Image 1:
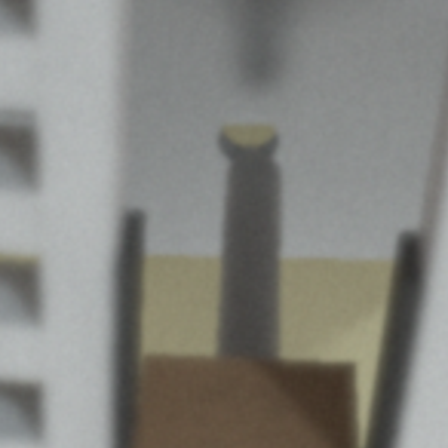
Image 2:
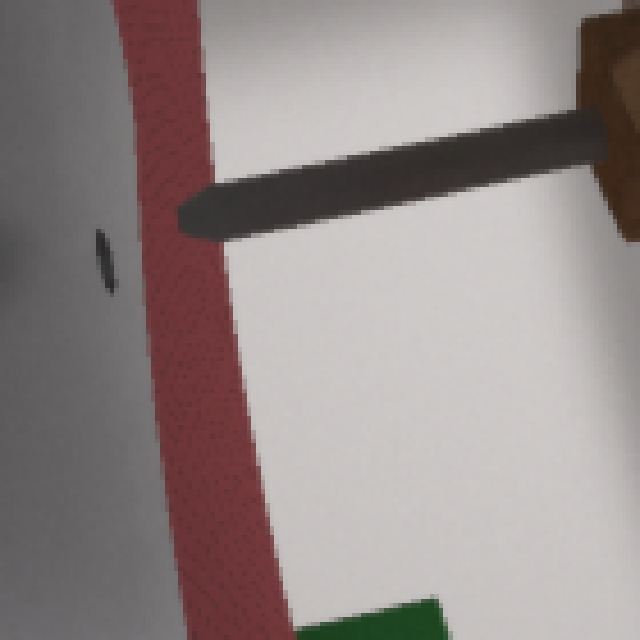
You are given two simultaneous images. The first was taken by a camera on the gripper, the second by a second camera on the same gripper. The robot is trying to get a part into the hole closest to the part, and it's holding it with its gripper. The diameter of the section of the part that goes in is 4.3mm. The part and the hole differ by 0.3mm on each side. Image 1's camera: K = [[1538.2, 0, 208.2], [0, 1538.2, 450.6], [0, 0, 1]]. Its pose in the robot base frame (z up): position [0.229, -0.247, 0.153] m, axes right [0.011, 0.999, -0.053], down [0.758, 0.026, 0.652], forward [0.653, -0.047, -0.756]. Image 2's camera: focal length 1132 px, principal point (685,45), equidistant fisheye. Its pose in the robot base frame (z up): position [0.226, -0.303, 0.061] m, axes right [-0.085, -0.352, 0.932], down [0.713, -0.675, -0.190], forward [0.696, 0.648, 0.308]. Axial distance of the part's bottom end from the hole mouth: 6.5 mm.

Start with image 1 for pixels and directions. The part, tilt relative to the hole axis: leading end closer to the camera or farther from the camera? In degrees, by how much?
1° closer
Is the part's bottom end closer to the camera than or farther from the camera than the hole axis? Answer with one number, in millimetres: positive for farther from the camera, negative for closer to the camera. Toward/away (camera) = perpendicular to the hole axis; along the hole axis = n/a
-2.0
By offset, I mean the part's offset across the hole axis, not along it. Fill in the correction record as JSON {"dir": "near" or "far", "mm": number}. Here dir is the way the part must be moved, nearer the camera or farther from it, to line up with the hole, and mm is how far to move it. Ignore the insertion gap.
{"dir": "far", "mm": 2.0}
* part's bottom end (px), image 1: (254,159)
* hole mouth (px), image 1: (248,140)
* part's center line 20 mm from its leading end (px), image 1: (249,313)
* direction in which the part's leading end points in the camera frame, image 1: [0.04, -0.67, 0.74]
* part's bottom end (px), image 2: (180,220)
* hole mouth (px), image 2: (105,261)
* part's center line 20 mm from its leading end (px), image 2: (442,166)
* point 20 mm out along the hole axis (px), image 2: (362,208)
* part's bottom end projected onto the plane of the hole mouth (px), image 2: (97,237)
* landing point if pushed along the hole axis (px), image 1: (256,118)
